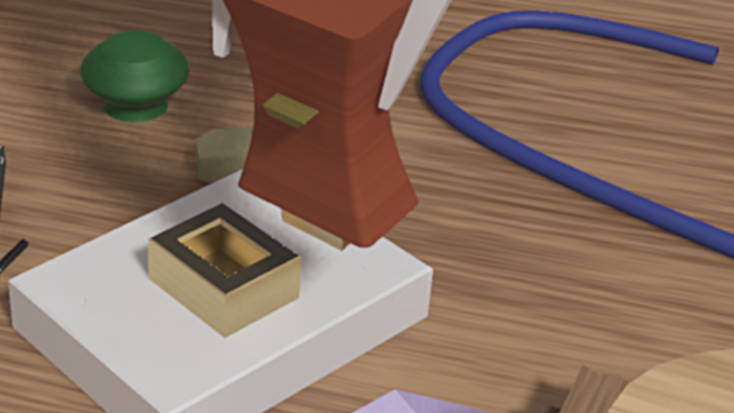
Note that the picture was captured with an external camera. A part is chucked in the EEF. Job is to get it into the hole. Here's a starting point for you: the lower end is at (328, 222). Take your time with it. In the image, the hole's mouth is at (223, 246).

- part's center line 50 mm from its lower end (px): (317, 53)
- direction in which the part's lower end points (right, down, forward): [0.14, 0.74, 0.66]
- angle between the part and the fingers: 24°
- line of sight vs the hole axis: 53°
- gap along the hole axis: 24 mm
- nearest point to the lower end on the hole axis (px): (225, 170)
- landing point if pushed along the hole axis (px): (323, 300)
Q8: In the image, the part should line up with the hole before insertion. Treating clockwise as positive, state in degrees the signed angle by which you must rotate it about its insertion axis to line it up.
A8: +8°
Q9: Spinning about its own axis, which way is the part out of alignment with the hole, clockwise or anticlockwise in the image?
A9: It's out anticlockwise.
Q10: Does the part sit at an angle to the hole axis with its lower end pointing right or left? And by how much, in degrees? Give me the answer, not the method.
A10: right, 6°
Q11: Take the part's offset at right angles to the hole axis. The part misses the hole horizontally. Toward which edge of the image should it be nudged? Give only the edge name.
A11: left
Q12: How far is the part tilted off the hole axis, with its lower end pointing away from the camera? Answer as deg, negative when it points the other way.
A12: 6
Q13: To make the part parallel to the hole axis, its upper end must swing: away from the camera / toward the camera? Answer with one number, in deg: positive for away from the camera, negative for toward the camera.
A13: 6
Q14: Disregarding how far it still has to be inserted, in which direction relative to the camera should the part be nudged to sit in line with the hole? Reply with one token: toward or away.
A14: away
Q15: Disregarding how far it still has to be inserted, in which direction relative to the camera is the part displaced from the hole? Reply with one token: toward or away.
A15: toward
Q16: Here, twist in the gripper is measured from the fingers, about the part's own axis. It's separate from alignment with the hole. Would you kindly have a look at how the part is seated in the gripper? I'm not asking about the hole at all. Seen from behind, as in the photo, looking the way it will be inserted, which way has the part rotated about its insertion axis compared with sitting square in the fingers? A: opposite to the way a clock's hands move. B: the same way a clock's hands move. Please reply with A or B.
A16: B
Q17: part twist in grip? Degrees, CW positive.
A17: +17°
